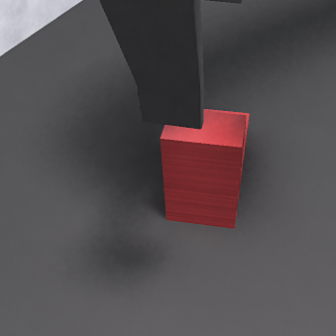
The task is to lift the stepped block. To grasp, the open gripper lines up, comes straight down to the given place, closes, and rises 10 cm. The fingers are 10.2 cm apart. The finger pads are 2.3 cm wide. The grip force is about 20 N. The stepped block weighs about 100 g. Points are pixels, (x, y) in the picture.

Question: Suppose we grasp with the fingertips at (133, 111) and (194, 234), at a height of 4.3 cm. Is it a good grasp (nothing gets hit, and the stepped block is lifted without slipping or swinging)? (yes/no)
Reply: no
